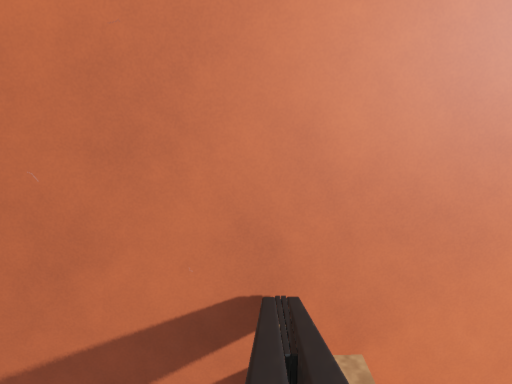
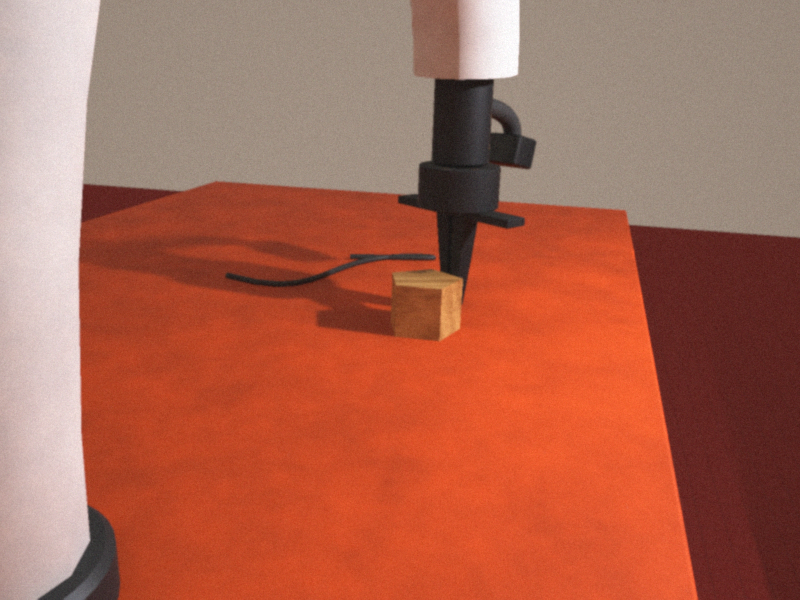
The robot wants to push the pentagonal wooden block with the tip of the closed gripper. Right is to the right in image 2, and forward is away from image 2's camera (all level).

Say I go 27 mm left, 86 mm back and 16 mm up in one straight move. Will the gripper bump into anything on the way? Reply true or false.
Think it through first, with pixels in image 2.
Path of the gripper's tip: (452, 305) to (420, 321)
Height above the table: 6 mm to 22 mm
After 19 mm, a finger hits the pentagonal wooden block at (450, 275).
Answer: true
